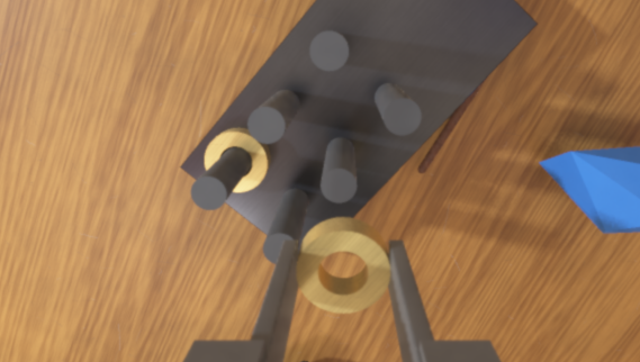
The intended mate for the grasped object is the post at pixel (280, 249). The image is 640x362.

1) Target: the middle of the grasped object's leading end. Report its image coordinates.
(343, 257)
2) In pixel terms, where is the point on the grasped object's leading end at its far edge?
(336, 294)
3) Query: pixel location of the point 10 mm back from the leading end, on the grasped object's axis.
(343, 272)
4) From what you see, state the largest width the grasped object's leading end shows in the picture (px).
88 px
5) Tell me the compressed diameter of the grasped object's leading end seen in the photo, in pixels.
78 px
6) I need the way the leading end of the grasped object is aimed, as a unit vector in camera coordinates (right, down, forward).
[0.01, -0.32, 0.95]
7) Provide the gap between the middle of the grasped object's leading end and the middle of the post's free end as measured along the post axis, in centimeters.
2.7 cm
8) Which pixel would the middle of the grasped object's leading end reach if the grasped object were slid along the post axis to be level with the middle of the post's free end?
(343, 226)
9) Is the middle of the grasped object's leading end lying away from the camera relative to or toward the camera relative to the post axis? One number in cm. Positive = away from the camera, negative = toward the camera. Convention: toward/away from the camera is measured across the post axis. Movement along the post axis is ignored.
-1.5
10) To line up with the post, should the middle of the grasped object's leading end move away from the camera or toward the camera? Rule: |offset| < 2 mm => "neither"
away
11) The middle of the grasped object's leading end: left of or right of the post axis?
right
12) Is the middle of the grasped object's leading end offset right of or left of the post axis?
right
